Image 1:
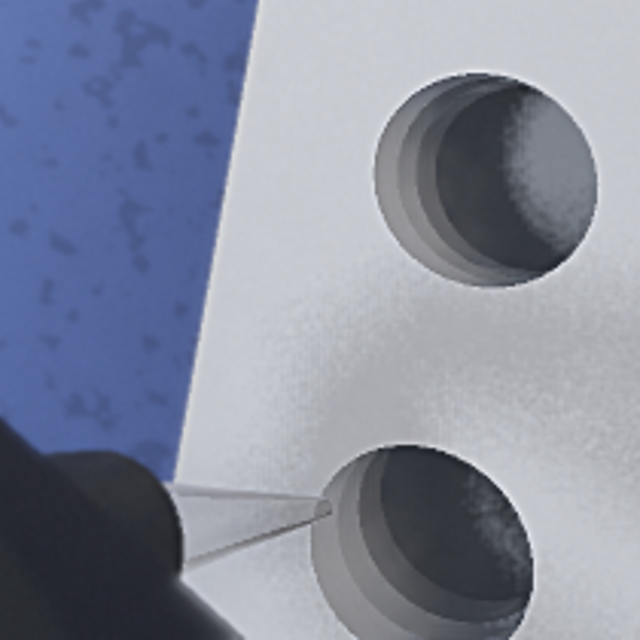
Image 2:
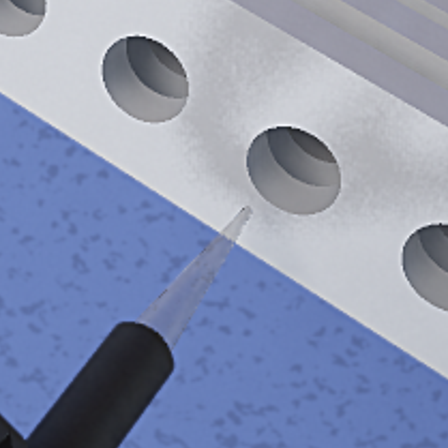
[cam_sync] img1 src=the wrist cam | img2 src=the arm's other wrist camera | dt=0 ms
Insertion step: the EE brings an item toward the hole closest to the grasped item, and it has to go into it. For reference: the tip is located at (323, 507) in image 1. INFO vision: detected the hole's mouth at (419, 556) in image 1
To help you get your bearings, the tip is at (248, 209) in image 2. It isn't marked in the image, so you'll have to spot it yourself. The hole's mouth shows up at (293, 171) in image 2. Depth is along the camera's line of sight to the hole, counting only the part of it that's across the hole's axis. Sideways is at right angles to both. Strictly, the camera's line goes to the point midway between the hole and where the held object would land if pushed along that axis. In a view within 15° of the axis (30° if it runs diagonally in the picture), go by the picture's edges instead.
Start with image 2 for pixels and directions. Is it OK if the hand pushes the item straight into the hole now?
No. Swing the item's rear end 10 degrees nearer to the camera, pivoting on its tip. Move the item 5.1 mm nearer to the camera. Then slide it straight in.
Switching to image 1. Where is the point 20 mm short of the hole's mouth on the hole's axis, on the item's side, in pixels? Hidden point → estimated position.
(349, 619)
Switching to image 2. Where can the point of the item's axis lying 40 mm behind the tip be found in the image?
(85, 426)
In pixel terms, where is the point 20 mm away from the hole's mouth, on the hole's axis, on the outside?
(236, 250)
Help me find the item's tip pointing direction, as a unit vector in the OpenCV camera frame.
[0.55, -0.45, 0.71]
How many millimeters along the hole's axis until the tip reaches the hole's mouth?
5.6 mm
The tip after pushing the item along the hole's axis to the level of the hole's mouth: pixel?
(263, 188)
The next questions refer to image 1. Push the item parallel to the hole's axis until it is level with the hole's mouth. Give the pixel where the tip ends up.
(343, 494)
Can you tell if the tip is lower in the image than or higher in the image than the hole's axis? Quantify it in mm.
higher, 3.3 mm
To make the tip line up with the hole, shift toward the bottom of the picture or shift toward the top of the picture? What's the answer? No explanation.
down
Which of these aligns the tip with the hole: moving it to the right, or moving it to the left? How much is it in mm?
right, 4.3 mm
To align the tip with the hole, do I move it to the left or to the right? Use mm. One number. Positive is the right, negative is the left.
4.3
